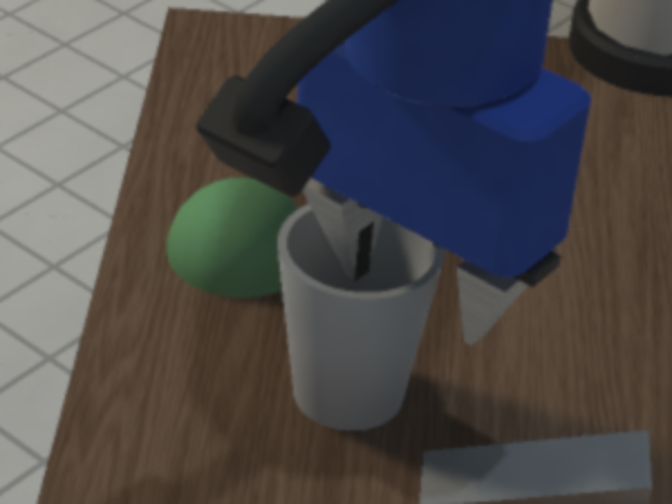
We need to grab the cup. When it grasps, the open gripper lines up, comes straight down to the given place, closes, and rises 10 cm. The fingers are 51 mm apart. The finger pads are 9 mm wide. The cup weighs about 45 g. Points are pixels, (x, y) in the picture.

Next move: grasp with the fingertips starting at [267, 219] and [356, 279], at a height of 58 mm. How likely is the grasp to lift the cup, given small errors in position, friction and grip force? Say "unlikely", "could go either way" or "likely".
likely
